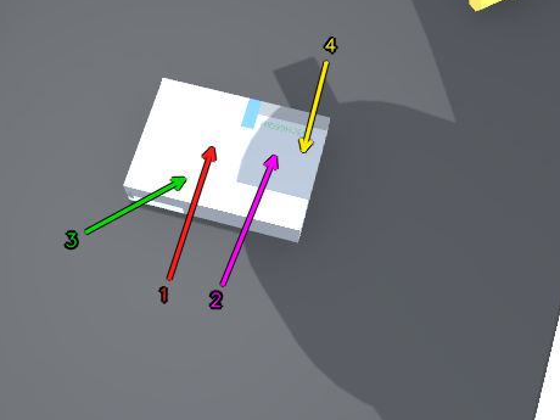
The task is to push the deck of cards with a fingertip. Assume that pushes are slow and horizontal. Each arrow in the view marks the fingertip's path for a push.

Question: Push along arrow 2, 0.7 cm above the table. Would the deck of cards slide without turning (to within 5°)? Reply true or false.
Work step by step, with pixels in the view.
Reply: The push goes from [222, 284] to [274, 157].
In the view, it goes mostly up.
The center of mass is at [229, 158].
The push's line passes right of the center of mass.
Pushing up, right of the center of mass, turns it counterclockwise.
Answer: false
